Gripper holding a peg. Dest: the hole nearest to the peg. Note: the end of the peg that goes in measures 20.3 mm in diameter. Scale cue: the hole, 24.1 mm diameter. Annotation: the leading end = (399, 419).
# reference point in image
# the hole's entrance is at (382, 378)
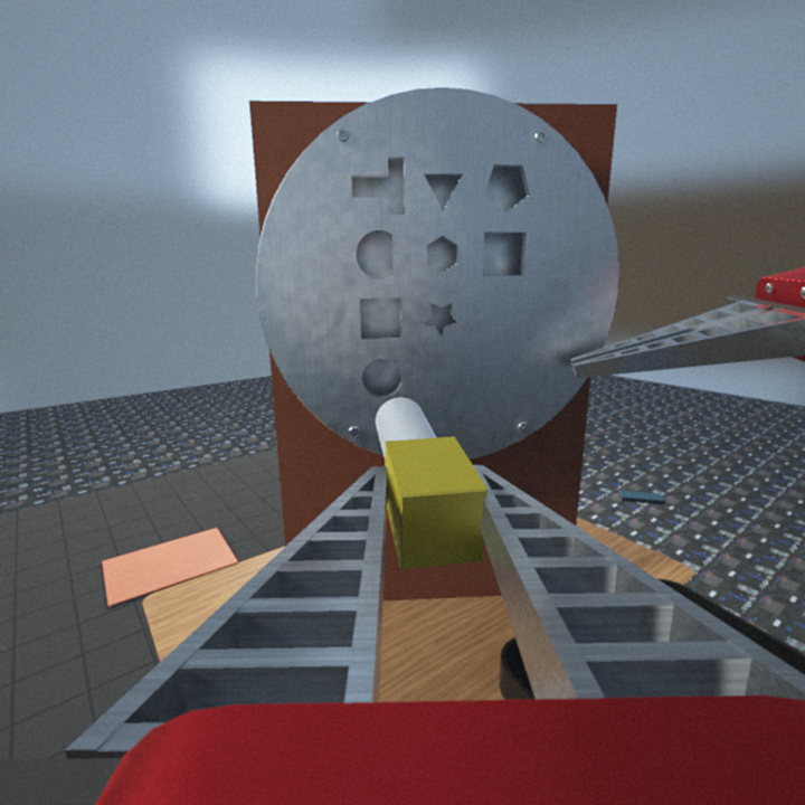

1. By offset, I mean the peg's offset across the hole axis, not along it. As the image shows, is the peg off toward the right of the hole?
Yes
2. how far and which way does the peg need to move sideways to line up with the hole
6.3 mm left
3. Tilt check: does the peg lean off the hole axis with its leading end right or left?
left
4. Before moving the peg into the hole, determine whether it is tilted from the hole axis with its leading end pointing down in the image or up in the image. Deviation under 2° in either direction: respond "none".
up
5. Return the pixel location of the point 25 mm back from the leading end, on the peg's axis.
(408, 443)
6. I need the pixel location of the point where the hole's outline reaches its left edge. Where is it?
(361, 378)
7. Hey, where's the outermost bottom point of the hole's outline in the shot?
(382, 398)
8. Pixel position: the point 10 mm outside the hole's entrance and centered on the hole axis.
(382, 382)
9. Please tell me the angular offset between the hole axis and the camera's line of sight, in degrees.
12
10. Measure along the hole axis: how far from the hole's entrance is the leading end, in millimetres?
Hard to tell from nearly end-on: roughly 61 to 90 mm. A look from the side would help.
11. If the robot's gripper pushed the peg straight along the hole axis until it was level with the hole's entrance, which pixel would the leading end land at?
(392, 378)
